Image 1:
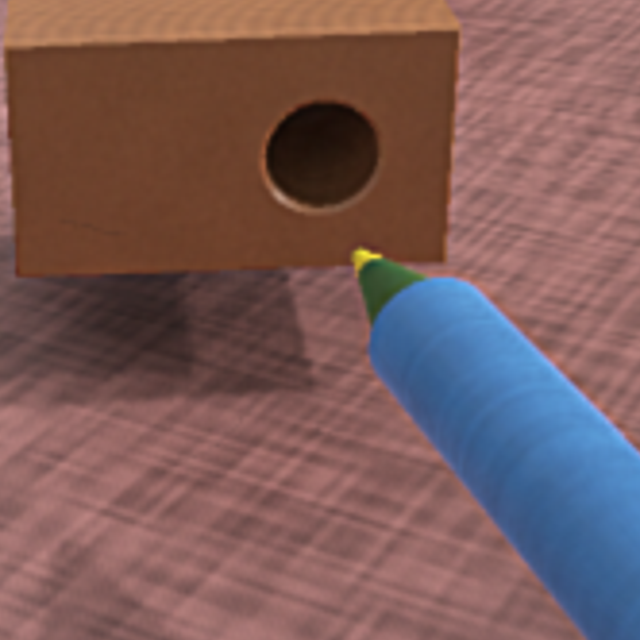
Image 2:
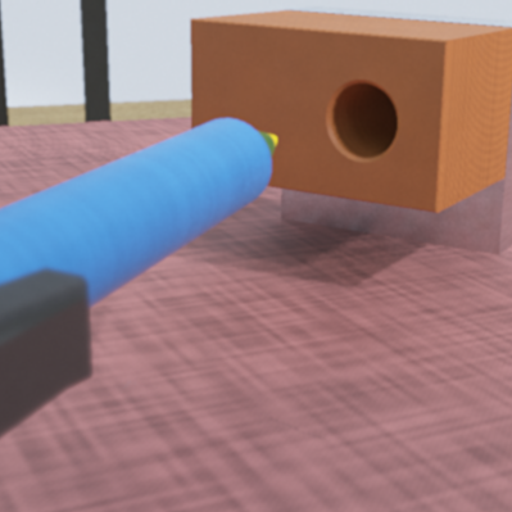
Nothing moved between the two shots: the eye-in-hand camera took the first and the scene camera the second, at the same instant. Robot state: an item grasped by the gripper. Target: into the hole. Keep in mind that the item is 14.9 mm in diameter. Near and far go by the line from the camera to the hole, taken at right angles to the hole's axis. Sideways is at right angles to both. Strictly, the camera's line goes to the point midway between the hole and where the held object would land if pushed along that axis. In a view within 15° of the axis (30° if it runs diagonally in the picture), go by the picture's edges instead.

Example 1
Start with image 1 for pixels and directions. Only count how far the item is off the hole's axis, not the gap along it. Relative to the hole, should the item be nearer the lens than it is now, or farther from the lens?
Farther
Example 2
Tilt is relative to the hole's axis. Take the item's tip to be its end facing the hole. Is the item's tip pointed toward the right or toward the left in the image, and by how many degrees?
Toward the left, 12°
